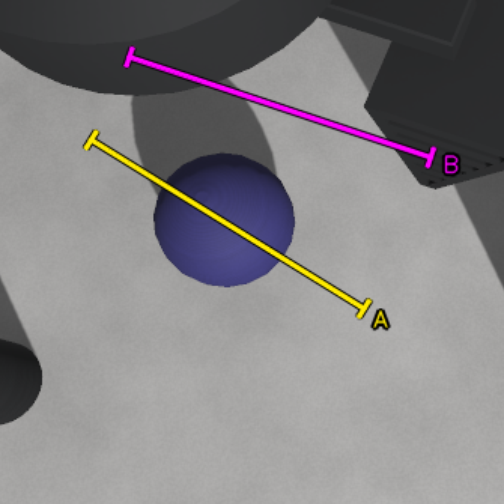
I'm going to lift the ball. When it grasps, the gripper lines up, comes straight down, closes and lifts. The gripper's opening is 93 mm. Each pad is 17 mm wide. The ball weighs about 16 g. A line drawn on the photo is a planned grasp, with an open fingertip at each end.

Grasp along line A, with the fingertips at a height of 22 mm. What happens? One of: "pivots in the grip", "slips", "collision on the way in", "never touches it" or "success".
success
